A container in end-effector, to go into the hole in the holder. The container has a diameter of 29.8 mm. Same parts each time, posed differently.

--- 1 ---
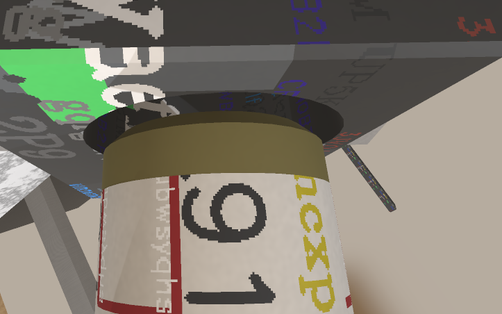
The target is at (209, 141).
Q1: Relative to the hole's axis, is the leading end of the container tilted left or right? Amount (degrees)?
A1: 0 degrees
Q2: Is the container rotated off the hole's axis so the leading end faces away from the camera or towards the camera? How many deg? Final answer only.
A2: 0 degrees
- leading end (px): (209, 142)

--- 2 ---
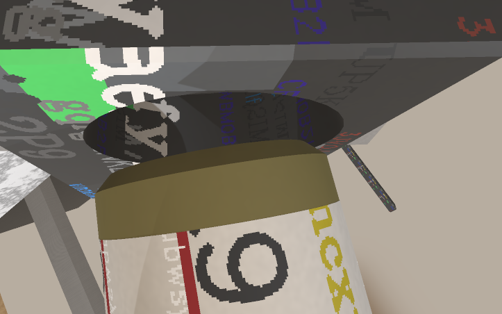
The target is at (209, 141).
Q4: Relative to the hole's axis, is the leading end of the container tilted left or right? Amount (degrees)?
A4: left, 7 degrees
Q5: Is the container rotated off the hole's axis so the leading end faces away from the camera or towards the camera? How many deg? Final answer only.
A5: towards, 6 degrees
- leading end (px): (205, 162)

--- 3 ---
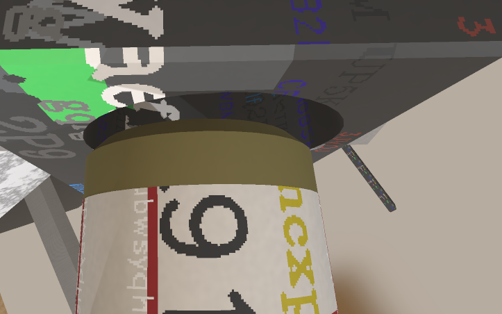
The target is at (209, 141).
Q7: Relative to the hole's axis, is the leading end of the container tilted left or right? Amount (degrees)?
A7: 0 degrees
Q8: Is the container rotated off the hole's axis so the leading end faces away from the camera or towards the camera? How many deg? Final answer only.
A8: 0 degrees
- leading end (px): (195, 148)

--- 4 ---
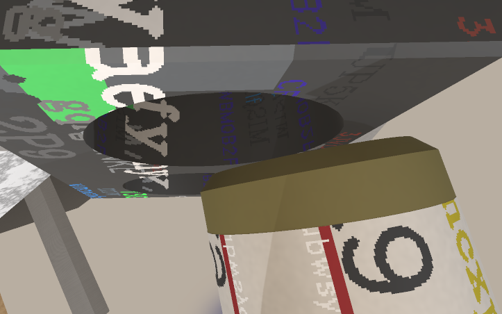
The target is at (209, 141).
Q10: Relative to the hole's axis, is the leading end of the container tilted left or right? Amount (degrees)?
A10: left, 7 degrees
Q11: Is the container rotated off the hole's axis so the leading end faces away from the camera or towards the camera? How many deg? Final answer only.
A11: towards, 8 degrees
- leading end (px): (303, 159)

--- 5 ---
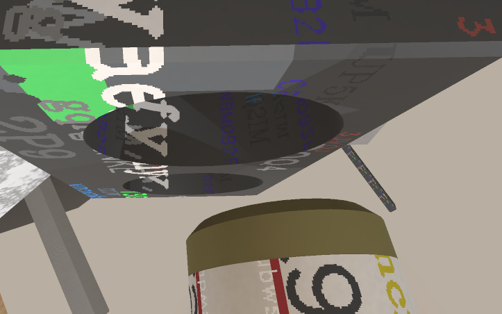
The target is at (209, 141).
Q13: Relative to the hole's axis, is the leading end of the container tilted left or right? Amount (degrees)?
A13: left, 4 degrees
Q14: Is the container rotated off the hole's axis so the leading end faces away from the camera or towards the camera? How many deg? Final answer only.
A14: away, 10 degrees
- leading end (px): (277, 223)

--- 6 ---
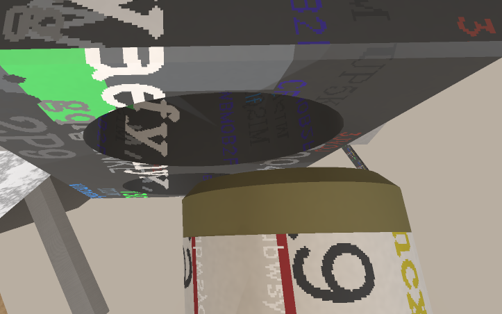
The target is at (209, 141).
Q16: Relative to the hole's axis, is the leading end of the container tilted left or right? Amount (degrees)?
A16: 0 degrees
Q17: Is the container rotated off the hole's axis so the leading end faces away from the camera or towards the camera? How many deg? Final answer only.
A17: 0 degrees
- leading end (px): (281, 184)
